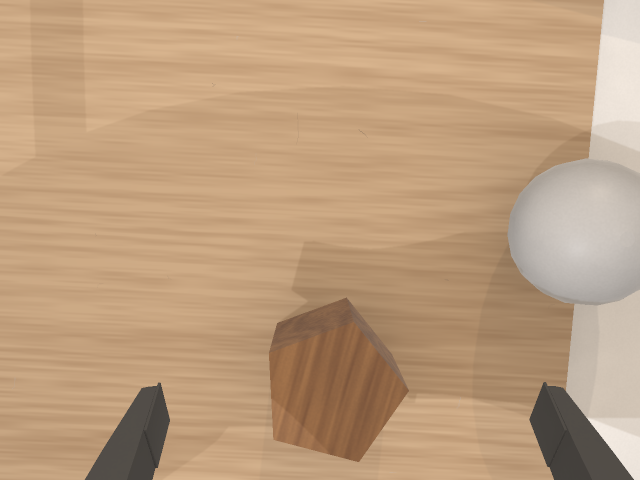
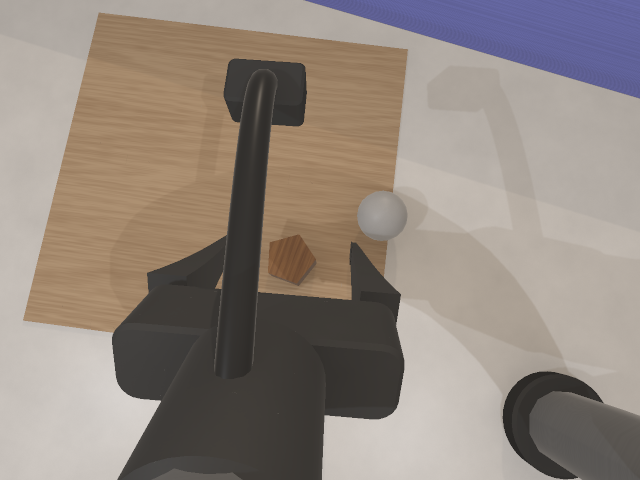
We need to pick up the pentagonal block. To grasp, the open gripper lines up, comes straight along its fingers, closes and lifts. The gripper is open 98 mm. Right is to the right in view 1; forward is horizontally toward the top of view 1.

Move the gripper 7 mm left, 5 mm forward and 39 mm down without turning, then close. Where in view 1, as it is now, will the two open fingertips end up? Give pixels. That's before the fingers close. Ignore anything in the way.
[177, 340] and [468, 340]

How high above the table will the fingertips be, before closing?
24 mm

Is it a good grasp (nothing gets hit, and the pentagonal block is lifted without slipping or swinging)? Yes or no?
Yes
